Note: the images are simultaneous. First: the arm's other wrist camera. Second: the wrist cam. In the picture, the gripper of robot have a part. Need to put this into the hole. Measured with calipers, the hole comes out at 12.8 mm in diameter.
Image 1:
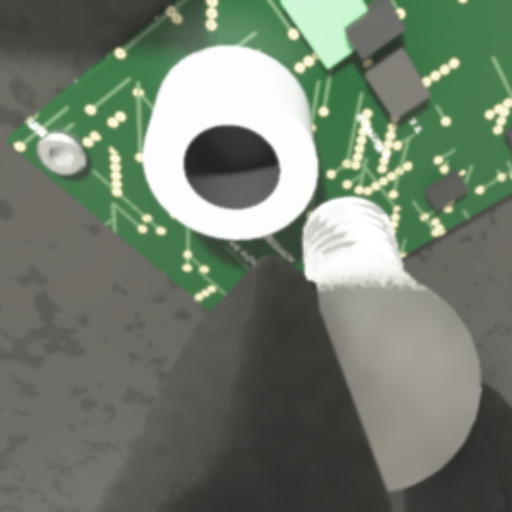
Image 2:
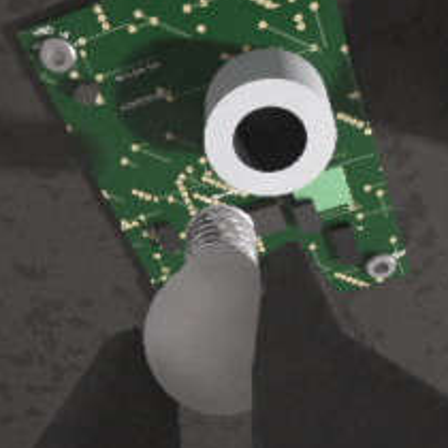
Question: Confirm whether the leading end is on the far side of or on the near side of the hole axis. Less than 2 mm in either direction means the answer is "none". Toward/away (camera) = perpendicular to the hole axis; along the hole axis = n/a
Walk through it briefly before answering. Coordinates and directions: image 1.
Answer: Image 1: leading end at (347, 234), hole at (232, 169)
Image 2: leading end at (220, 231), hole at (270, 140)
Let g be the gap along the axis, d the offset away from image 1's camera, and s the offset to the right in image 1
s ≈ 14.6 mm
In image 1 it looks 6.3 mm out along the axis: 0.5 g + 0.86 d - 0.15 s = 6.3
In image 2 it looks 14.3 mm out along the axis: 0.48 g - 0.35 d + 0.81 s = 14.3
Solving: g = 8.7 mm, d = 4.8 mm
So: Far side
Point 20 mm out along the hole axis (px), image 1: (225, 261)
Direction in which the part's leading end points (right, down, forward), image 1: [-0.12, -0.69, 0.72]
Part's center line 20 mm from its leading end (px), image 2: (221, 309)
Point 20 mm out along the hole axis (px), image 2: (277, 204)
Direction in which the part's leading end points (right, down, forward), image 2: [0.00, -0.59, 0.81]
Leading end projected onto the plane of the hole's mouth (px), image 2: (220, 203)
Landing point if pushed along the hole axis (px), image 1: (341, 198)
